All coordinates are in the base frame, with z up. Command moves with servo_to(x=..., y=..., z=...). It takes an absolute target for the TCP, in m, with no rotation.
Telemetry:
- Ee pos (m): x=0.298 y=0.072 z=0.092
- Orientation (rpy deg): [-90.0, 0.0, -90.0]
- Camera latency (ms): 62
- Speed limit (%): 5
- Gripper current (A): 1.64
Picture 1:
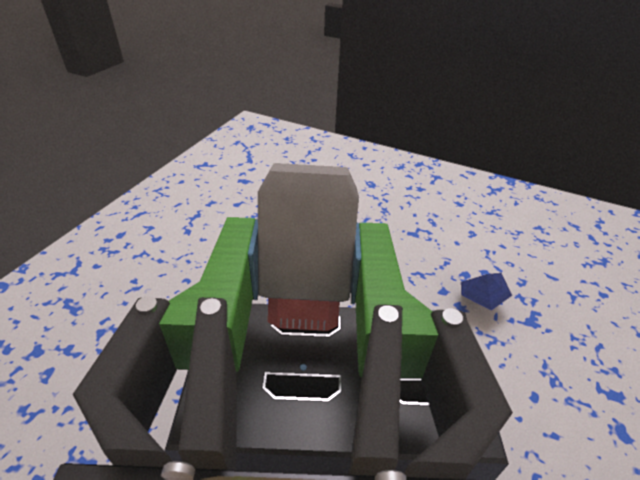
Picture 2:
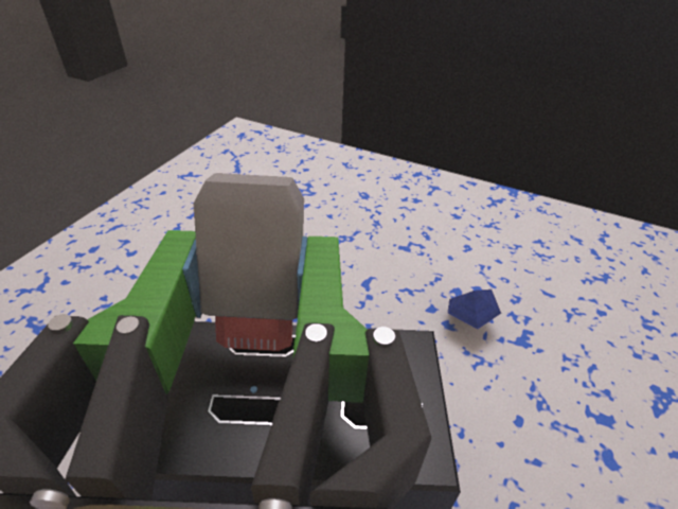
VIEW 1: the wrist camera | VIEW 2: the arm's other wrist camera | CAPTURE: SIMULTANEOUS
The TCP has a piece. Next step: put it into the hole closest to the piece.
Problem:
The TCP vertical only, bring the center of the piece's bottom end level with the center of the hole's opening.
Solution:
servo_to(x=0.298, y=0.072, z=0.082)
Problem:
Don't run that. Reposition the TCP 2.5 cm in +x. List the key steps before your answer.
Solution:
Now at x=0.298 y=0.072 z=0.092
Move by x=0.025 y=0.000 z=0.000
x: 0.298 + 0.025 = 0.323
y: 0.072 + 0.000 = 0.072
z: 0.092 + 0.000 = 0.092
Answer: servo_to(x=0.323, y=0.072, z=0.092)
